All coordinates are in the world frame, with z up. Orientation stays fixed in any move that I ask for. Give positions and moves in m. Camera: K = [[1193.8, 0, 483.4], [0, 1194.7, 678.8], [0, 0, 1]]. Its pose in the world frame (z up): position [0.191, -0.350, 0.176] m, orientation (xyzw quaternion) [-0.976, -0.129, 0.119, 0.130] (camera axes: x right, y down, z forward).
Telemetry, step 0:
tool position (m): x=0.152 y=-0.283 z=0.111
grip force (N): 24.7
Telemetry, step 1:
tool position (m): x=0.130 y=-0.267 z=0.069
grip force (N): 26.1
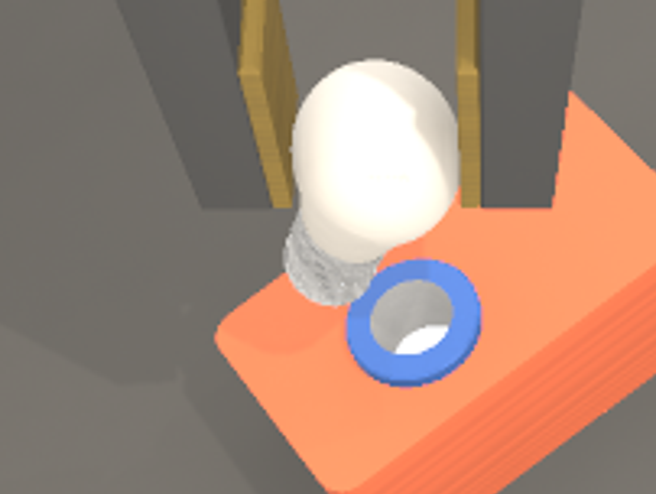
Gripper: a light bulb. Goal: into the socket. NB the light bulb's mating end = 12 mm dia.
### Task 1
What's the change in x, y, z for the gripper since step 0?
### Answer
x=-0.022 y=0.016 z=-0.042
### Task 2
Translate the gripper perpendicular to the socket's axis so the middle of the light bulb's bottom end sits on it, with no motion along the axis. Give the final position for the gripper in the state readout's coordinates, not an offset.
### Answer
x=0.135 y=-0.261 z=0.069
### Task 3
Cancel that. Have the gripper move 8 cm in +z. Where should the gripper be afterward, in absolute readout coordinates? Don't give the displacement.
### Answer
x=0.130 y=-0.267 z=0.149
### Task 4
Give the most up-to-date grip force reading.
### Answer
26.1 N
